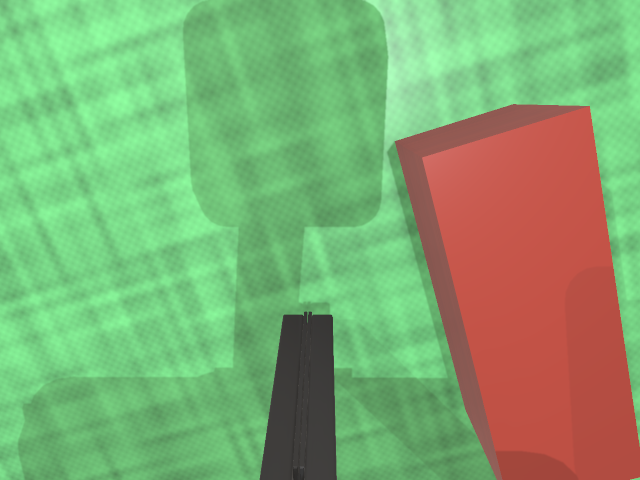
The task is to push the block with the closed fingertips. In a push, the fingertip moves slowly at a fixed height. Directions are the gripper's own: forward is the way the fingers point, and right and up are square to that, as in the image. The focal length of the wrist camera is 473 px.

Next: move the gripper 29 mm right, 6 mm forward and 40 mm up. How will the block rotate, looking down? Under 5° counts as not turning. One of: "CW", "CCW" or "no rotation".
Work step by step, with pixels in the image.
The push goes from (308, 331) to (437, 164).
In the image, it goes mostly up.
The center of mass is at (511, 297). Projected to the push's height, it's at (496, 281).
The push's line passes left of the center of mass.
Pushing up, left of the center of mass, turns it clockwise.
Answer: CW
